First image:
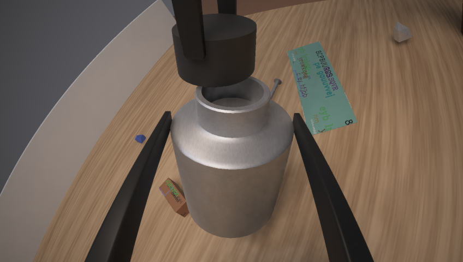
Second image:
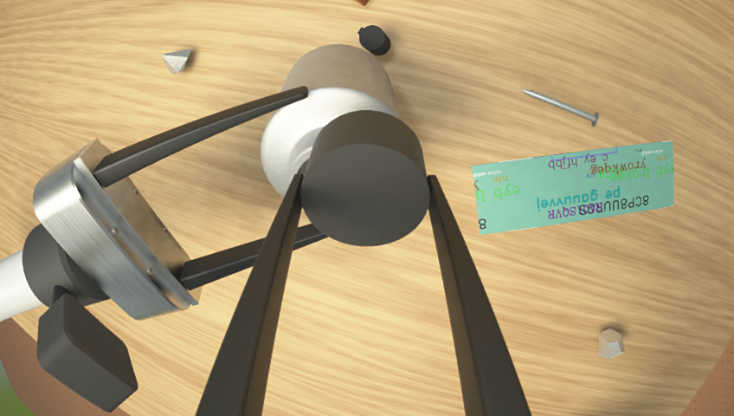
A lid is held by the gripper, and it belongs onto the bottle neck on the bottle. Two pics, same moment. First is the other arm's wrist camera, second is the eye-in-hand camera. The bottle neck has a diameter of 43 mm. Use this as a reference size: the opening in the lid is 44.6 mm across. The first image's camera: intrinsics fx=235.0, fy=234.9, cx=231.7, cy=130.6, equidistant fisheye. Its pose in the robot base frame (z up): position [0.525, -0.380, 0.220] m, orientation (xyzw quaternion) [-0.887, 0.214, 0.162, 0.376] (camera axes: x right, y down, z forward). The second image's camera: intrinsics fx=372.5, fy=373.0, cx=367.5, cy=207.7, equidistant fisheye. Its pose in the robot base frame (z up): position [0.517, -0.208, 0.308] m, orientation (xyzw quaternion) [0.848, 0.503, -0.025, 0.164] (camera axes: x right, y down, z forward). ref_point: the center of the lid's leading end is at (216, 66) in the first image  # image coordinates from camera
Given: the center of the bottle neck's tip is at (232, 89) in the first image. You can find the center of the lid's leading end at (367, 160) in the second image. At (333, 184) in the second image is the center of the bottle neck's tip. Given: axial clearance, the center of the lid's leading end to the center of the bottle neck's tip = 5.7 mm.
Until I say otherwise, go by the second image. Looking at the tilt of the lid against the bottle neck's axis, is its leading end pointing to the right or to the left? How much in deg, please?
5 degrees right

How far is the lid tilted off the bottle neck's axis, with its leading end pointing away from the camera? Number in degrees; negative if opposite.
0

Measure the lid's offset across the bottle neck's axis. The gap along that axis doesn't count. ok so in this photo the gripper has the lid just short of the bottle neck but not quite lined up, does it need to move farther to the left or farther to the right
farther to the left

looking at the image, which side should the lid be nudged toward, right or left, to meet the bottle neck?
left

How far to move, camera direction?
15.7 mm away from the camera.

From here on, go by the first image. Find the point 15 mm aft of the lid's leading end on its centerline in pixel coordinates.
(215, 44)

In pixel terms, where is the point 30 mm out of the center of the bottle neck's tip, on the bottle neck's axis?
(233, 38)

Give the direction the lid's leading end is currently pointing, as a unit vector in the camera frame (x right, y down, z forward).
[0.01, 0.71, 0.70]

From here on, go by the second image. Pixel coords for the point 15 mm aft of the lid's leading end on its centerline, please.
(365, 181)

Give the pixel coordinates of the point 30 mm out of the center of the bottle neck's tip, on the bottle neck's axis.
(331, 227)

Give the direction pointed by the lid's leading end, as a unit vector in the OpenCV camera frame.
[0.03, -0.63, 0.77]

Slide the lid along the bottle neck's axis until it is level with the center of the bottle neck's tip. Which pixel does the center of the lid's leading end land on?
(366, 154)

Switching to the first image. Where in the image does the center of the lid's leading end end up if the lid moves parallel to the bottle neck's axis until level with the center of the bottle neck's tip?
(216, 74)

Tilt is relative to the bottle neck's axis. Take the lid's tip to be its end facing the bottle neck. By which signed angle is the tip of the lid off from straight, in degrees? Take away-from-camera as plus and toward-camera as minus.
+4°

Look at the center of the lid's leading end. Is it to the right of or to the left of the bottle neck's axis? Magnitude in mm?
9.7 mm left
